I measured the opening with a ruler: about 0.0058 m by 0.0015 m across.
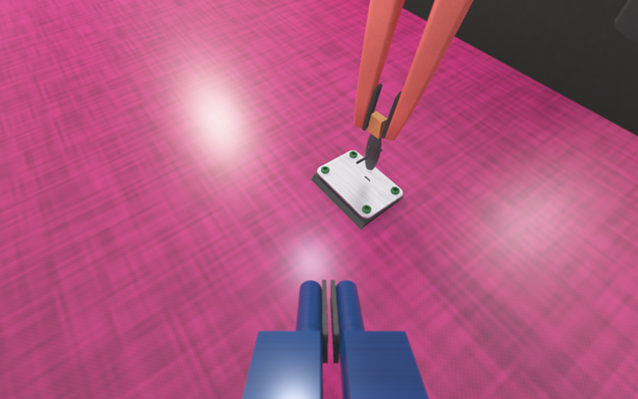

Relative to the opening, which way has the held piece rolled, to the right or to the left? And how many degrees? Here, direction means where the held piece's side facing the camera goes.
Hard to tell from this view: probably between 33° left and 10° right. I'd look again from closer, or from another side.
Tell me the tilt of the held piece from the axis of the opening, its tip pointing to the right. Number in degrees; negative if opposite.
+2
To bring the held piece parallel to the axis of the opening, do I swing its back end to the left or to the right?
right
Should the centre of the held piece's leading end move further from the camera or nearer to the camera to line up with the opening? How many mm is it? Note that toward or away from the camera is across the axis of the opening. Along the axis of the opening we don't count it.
0.1 mm further
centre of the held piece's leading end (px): x=369, y=172
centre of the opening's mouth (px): x=367, y=178
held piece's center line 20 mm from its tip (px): x=372, y=151
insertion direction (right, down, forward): [-0.05, 0.62, 0.78]
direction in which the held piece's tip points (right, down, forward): [-0.01, 0.63, 0.78]
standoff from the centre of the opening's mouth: 6.8 mm
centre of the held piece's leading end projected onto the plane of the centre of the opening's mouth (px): x=367, y=178
